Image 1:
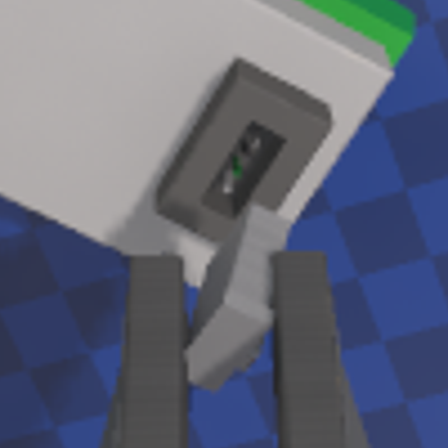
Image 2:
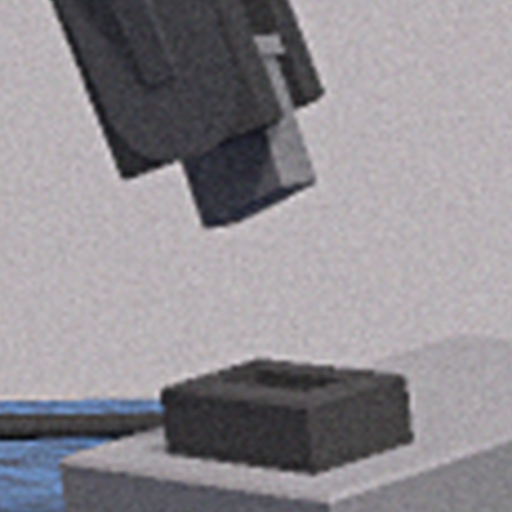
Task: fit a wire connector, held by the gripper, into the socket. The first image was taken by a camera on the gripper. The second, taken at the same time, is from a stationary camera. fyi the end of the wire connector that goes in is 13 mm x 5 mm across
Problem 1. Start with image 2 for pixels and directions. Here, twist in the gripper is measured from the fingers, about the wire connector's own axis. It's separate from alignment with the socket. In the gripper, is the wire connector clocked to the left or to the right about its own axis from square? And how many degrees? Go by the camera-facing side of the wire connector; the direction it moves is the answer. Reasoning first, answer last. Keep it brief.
Across its leading end, its midline runs from (219, 228) to (302, 185)
Square in the fingers, that would run from (203, 229) to (318, 184)
So it's rolled about 25° to the left
=> 25° left
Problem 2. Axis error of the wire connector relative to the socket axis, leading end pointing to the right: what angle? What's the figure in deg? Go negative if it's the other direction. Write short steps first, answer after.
Leading end at (260, 207)
10 mm back along its center line: (229, 113)
If it were straight, that would be at (249, 107)
The difference has a component of 20.6 px to the left
At about 10.05 px/mm, that's 20.6 / 10.05 = 2.0 mm
Its tail end leans asin(2.0 / 10) = 12° that way, so its leading end points to the right
=> +12
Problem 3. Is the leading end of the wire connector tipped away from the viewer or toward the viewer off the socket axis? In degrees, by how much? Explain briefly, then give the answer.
If it were straight, the wire connector would be seen about 81° from end-on
It's seen about 99° from end-on
Its tail end leans 99 - 81 = 18° away from the viewer, so its leading end points toward the viewer
=> 18° toward
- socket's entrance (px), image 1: (242, 171)
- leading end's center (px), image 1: (248, 242)
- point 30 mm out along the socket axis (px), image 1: (250, 302)
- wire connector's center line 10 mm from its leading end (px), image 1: (229, 310)
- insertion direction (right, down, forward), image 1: [-0.01, -0.43, 0.90]
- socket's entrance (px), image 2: (281, 379)
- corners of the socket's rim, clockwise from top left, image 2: (217, 380), (256, 369), (346, 379), (307, 391)
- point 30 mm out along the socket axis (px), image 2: (247, 85)
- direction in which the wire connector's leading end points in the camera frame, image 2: [0.32, 0.94, -0.11]
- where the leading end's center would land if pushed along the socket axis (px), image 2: (280, 380)
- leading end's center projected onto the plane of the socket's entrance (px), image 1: (243, 171)
